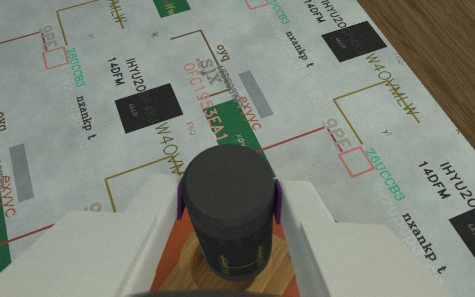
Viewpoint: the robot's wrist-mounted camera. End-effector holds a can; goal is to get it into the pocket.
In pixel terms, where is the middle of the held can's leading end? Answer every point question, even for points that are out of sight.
(237, 248)
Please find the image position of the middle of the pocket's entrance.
(225, 261)
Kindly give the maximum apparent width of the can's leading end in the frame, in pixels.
59 px
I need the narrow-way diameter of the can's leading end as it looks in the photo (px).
57 px
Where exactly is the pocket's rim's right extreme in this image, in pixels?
(258, 259)
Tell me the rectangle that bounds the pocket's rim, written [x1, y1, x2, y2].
[192, 230, 258, 295]
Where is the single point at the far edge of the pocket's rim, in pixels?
(223, 230)
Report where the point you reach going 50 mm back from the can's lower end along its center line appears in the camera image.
(231, 205)
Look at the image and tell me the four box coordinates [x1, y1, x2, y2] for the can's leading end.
[208, 221, 267, 278]
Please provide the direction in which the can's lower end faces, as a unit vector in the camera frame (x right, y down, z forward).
[0.05, 0.52, 0.85]
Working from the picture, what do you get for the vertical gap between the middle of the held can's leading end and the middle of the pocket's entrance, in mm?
24 mm
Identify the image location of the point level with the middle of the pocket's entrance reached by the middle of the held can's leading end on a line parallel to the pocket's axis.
(238, 263)
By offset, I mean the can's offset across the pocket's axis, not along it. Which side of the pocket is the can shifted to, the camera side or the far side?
The camera side, 1 mm.
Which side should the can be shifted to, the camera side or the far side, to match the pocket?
The far side, 1 mm.
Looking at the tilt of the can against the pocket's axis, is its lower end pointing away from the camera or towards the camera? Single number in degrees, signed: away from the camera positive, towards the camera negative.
-1
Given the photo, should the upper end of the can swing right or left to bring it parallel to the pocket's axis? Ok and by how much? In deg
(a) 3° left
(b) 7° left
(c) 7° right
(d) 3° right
d
